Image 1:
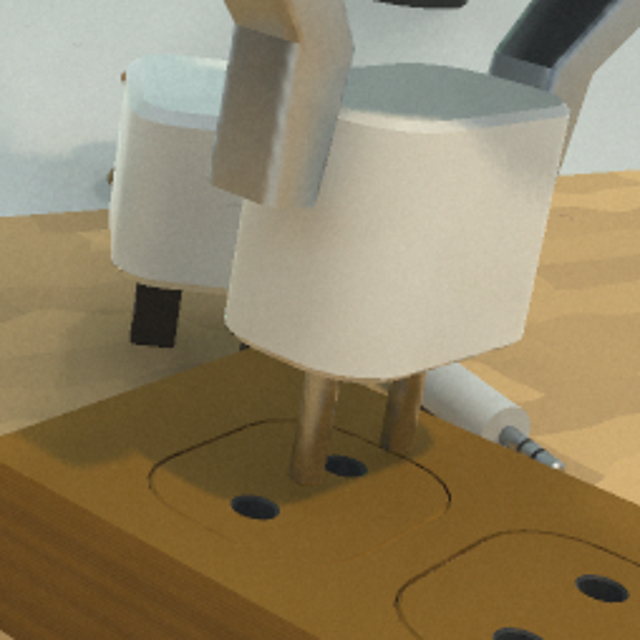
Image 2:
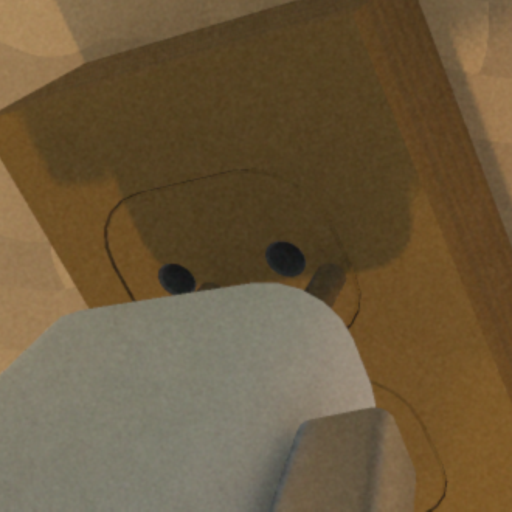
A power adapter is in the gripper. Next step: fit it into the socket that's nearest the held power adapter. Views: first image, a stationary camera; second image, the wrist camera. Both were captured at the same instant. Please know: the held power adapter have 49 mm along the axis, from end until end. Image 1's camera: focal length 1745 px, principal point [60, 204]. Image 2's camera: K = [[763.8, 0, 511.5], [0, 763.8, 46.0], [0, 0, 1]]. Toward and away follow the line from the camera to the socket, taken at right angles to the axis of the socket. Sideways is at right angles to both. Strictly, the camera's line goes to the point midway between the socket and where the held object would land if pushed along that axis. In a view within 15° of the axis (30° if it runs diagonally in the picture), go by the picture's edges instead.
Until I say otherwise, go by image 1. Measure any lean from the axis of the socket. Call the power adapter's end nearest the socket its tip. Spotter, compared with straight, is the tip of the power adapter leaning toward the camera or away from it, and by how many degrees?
Toward the camera, 2°

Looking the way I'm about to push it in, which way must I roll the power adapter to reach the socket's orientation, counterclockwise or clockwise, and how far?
Counterclockwise, 3°.

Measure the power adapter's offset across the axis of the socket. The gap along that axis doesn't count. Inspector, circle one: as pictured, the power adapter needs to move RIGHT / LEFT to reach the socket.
Left

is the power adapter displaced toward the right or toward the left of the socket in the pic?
toward the right

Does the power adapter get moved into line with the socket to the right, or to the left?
left

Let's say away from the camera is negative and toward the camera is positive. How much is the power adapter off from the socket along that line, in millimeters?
-5.0 mm

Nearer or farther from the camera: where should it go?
nearer

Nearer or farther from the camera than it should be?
farther
